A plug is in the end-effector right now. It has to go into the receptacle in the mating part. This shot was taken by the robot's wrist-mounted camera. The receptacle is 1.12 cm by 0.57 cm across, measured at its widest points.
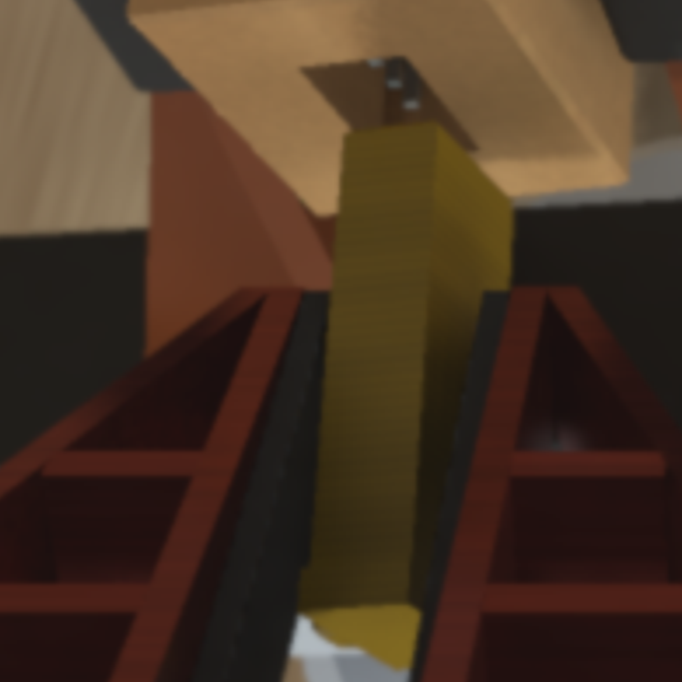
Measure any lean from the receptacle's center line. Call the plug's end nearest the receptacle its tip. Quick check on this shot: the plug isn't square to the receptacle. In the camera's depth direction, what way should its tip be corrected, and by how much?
Away from the camera, 2°
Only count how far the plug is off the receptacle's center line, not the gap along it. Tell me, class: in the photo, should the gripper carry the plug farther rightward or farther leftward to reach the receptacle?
It should carry it farther leftward.
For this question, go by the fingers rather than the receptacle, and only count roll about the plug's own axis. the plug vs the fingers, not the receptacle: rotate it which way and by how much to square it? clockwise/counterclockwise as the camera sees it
clockwise, 15°
